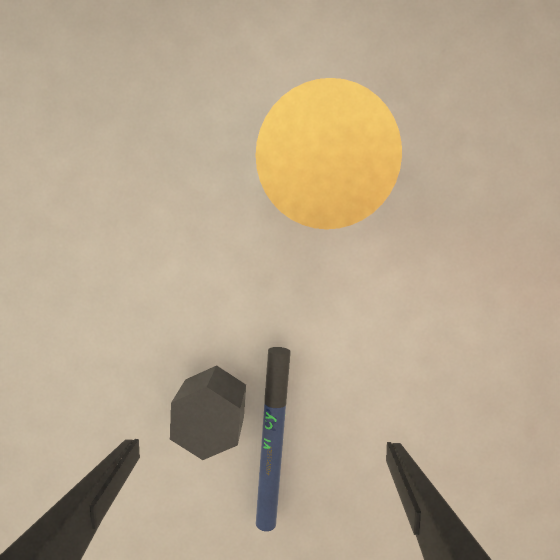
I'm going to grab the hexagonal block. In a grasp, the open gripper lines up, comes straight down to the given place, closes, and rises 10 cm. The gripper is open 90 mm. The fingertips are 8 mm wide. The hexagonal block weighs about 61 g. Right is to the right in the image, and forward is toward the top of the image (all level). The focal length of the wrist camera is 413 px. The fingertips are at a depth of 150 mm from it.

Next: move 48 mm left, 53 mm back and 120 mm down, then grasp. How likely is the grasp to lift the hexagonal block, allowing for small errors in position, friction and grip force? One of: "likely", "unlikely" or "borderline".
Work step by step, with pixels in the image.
Open fingertips: (138, 417) and (270, 419)
Their height above the table: 32 mm
Way in: clear.
The fingers overlap it by 5 mm from their tips.
Width at the pads: 46 mm
Once gripped, the pads press on it about 5° from head-on.
Weight: about 61 g
Center of mass: (210, 410), 2 mm horizontally from the middle of where it's gripped
The pads can hold that.
Answer: likely

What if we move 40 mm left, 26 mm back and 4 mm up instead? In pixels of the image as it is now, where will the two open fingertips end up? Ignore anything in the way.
(32, 517) and (274, 521)

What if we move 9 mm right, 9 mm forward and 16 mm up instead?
(146, 451) and (426, 454)
